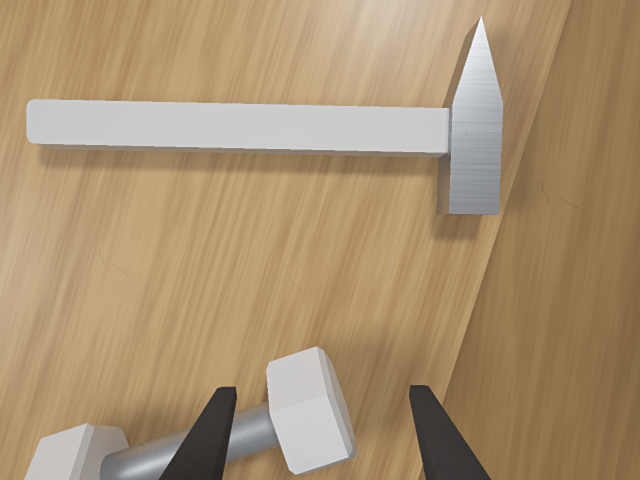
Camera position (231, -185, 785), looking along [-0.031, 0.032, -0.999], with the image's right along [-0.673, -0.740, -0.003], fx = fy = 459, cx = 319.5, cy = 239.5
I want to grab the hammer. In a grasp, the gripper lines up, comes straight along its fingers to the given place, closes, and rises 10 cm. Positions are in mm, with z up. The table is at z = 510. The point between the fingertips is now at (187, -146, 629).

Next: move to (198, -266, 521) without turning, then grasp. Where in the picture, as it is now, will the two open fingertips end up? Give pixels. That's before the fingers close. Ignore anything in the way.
(412, 169) and (517, 168)

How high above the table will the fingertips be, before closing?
11 mm

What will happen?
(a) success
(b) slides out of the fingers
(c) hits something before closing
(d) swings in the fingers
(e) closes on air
a

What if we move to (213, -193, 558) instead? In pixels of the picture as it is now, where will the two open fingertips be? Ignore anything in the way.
(296, 237) and (417, 236)

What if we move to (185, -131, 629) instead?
(208, 422) and (381, 421)

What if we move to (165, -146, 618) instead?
(282, 425) and (444, 424)

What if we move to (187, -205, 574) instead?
(352, 262) and (482, 261)

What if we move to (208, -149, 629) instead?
(201, 340) and (375, 339)

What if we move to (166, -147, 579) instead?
(290, 383) and (421, 381)

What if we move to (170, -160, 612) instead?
(303, 383) and (459, 381)
